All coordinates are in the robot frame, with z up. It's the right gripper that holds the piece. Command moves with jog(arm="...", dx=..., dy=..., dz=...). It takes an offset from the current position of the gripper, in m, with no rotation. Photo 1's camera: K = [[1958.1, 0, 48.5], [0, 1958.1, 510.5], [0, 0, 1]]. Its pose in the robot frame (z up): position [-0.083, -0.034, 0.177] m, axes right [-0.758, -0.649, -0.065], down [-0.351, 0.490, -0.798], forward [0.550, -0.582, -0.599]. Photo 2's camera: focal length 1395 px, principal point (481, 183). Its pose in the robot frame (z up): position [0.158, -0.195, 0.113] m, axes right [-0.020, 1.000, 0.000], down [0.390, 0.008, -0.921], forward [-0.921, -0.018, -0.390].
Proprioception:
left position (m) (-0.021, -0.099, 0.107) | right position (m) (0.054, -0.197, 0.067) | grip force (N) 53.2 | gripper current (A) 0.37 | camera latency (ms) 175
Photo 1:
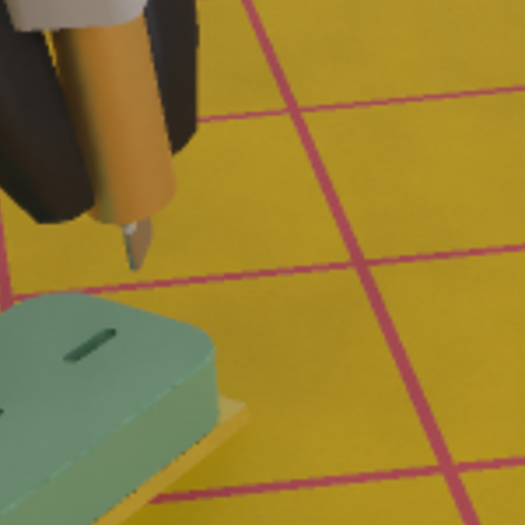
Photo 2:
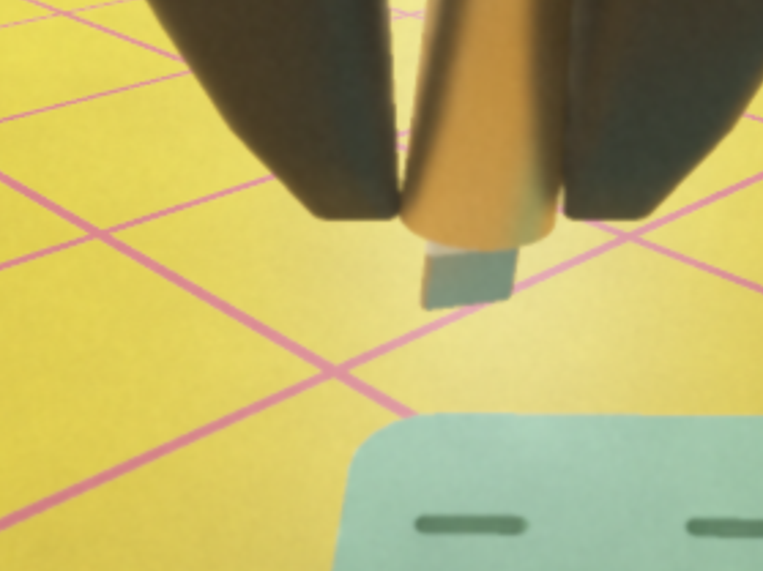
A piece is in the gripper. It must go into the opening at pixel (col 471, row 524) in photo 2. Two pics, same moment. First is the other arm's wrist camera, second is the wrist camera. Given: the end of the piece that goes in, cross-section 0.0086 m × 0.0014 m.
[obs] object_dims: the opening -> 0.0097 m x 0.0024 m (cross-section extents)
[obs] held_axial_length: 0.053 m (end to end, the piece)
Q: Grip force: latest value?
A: 53.2 N
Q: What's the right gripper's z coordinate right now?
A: 0.067 m
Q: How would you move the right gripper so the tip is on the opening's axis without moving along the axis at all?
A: jog(arm="right", dx=0.010, dy=0.001, dz=-0.001)
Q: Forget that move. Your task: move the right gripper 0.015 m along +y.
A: jog(arm="right", dx=0.000, dy=0.015, dz=0.000)
